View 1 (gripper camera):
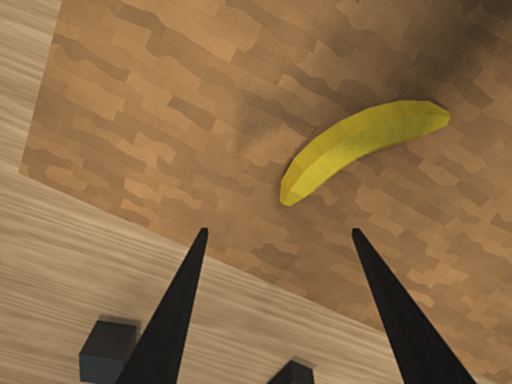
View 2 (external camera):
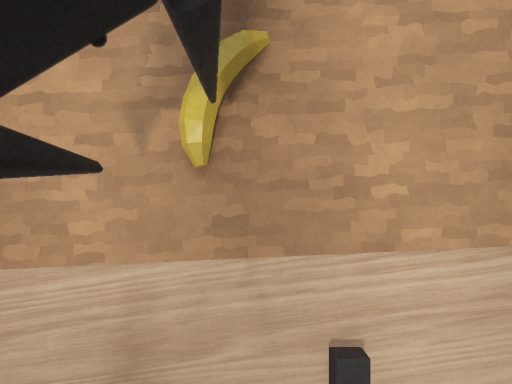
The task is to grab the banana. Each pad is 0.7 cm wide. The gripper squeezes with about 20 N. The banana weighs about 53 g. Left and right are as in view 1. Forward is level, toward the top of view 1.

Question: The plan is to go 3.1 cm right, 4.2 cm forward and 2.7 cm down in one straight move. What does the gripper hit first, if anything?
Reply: Nothing
